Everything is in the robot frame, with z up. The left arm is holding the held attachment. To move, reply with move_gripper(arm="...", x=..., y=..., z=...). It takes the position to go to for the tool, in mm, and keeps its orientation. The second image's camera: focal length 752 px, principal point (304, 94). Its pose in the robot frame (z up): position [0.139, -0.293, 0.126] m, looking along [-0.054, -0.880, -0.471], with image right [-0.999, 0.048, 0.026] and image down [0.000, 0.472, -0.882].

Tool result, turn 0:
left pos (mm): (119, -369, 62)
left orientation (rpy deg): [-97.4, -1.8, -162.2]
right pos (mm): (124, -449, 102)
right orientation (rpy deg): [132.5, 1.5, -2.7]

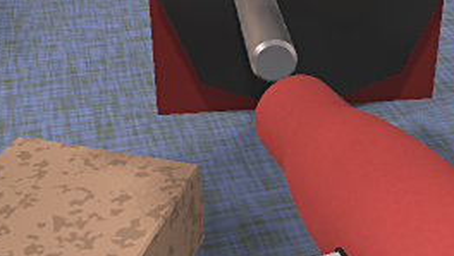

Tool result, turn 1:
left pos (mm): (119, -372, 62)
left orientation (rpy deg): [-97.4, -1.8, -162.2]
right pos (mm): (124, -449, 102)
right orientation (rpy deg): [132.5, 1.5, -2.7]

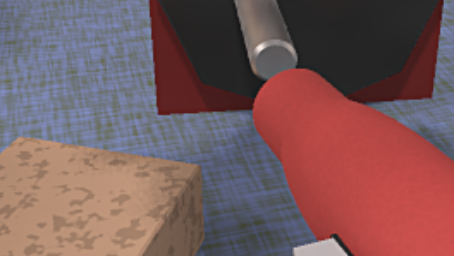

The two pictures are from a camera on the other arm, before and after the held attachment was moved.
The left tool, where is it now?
(119, -372, 62)
